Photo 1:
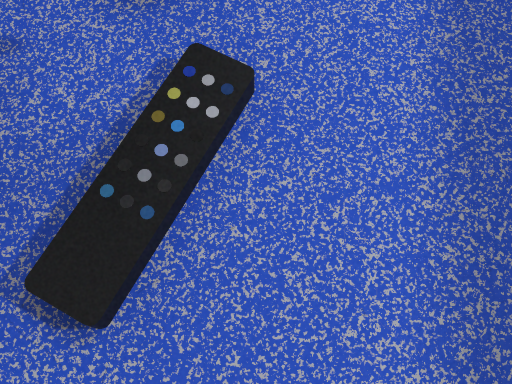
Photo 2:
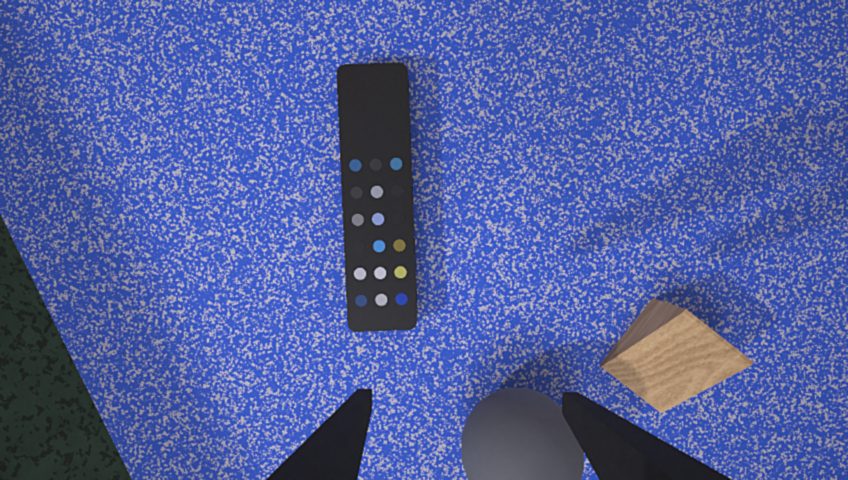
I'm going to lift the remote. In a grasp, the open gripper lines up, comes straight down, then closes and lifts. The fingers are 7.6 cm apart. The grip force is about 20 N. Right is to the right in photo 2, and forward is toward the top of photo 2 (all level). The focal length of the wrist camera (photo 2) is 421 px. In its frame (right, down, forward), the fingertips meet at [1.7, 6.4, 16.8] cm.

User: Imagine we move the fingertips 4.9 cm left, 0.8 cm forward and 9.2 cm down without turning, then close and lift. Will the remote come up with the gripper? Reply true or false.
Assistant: true
